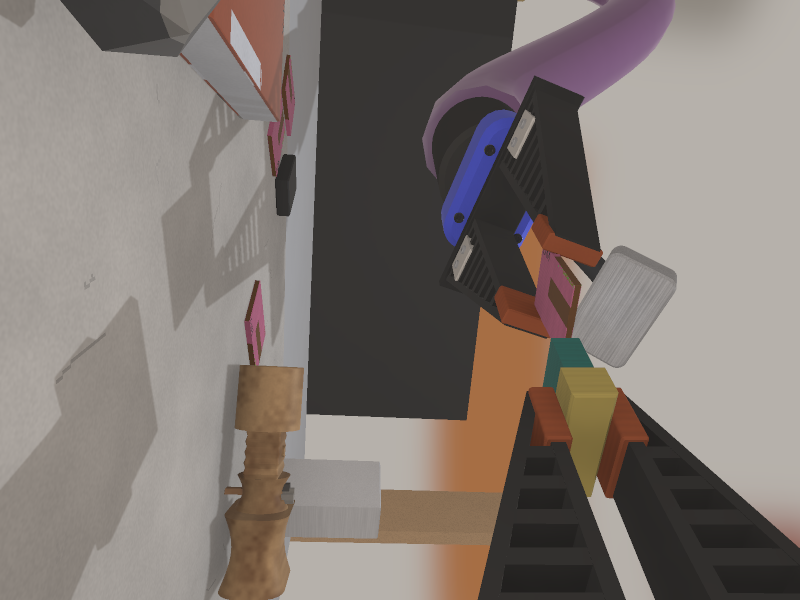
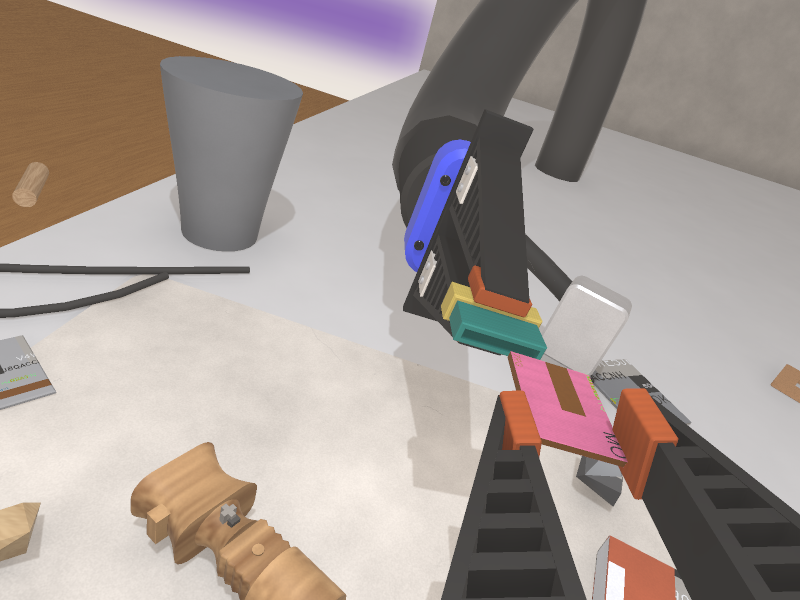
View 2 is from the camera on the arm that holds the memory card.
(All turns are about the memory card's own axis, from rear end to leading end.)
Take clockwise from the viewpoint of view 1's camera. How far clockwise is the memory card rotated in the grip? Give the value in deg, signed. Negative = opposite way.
-20
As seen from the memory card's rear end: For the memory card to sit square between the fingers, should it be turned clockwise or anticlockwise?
anticlockwise
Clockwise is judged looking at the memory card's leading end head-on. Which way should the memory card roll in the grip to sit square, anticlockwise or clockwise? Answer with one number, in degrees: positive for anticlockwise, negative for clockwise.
-20
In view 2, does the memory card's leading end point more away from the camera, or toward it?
away
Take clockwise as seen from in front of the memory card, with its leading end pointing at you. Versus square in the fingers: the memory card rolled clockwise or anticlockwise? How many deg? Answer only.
20° anticlockwise
